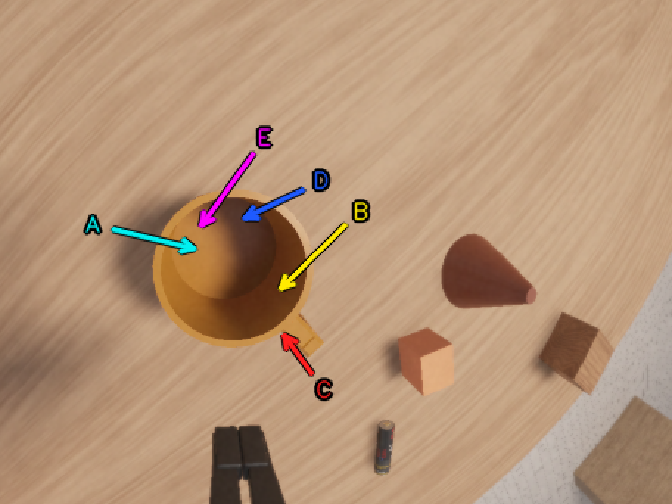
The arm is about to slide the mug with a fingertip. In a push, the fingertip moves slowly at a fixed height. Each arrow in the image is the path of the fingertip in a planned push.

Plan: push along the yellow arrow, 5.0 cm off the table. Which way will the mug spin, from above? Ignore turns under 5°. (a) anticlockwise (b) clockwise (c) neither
b
